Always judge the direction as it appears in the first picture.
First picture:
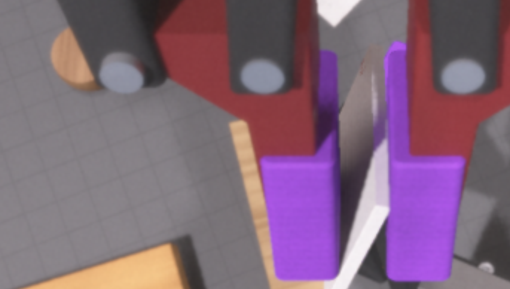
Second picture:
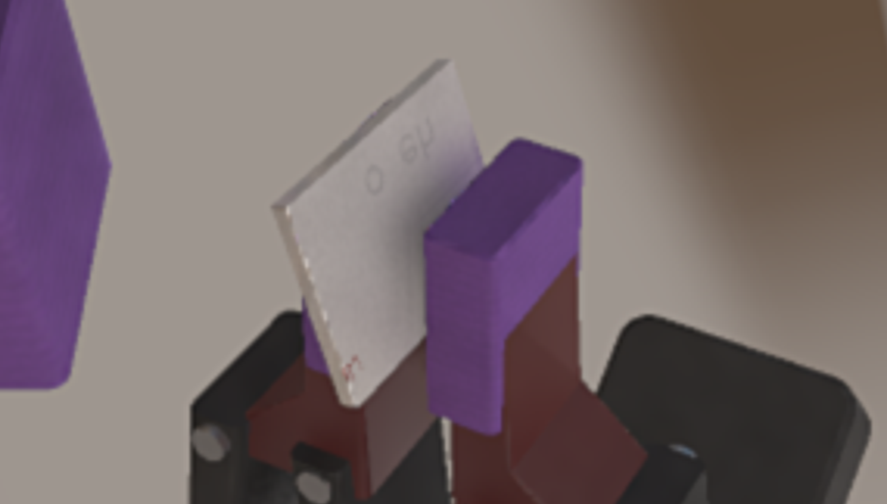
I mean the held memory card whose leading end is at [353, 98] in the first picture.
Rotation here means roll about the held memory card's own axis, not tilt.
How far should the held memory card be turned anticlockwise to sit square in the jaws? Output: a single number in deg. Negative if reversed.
18.1
